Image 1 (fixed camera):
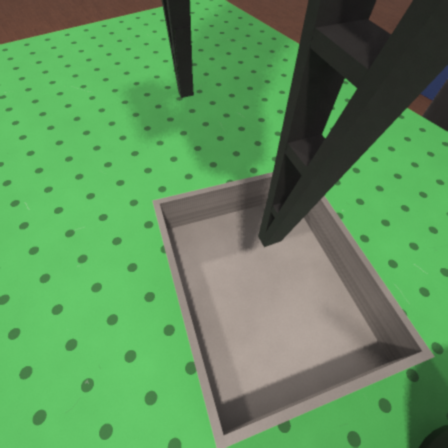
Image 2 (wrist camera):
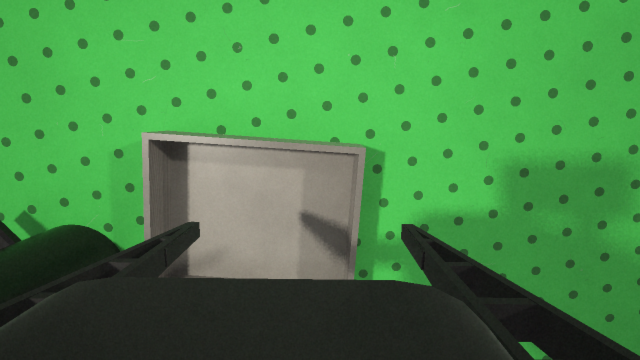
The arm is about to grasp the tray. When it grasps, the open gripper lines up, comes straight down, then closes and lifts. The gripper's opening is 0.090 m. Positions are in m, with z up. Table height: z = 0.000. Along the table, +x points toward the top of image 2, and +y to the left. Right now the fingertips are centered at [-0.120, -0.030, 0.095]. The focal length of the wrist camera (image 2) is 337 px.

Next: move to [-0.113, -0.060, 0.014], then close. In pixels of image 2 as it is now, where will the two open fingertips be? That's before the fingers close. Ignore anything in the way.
[286, 180] and [418, 181]

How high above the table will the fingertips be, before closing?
0.014 m

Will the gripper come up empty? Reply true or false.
false

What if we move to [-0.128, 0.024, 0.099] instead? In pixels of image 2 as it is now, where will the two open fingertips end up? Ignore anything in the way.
[78, 248] and [281, 250]

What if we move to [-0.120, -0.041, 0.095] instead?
[225, 229] and [426, 231]

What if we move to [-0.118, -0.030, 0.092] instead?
[203, 221] and [400, 223]

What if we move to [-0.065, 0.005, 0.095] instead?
[108, 103] and [323, 104]

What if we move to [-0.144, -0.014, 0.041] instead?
[209, 237] and [355, 239]

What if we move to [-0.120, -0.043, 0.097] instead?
[228, 230] and [432, 232]

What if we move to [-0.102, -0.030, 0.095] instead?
[197, 189] and [402, 190]

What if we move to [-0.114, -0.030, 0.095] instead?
[200, 216] and [403, 218]
